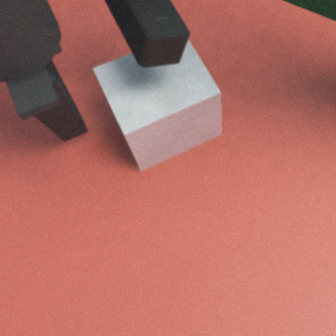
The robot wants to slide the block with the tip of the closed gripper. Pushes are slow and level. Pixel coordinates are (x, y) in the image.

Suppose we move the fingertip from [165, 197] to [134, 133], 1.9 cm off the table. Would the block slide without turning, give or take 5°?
No.
